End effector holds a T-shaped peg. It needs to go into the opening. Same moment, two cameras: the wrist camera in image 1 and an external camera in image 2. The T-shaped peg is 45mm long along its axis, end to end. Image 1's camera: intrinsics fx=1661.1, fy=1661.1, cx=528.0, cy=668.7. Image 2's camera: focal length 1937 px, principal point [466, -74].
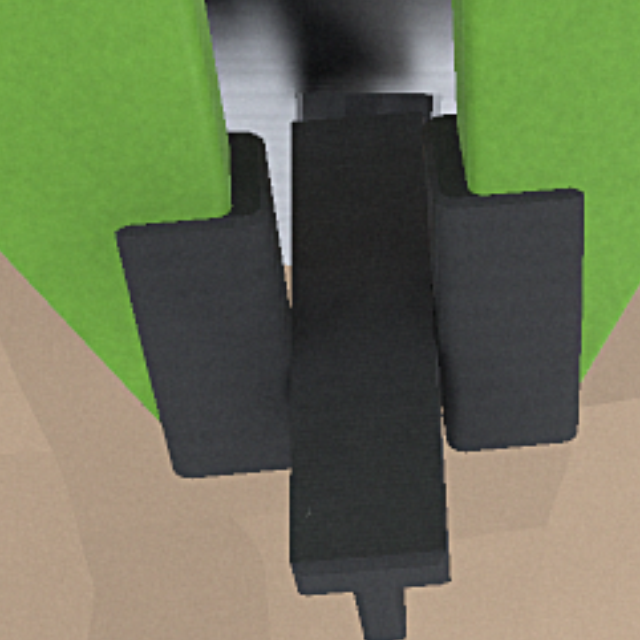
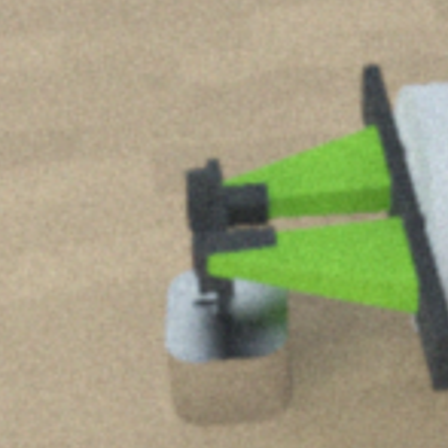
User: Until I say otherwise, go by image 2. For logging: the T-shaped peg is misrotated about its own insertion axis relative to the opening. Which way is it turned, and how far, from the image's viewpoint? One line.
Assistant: counterclockwise 9 degrees
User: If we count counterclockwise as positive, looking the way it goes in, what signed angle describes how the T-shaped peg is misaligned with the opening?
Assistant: 9°
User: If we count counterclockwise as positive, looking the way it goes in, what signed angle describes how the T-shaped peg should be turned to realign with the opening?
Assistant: -9°
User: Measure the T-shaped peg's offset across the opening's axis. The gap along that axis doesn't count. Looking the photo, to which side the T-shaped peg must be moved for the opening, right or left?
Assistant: Left
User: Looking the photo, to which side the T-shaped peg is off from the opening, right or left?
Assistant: Right
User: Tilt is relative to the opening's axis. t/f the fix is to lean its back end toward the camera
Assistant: true
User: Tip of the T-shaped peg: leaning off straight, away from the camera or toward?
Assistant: Toward
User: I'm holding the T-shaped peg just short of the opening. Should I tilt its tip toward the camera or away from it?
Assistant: Away from the camera.
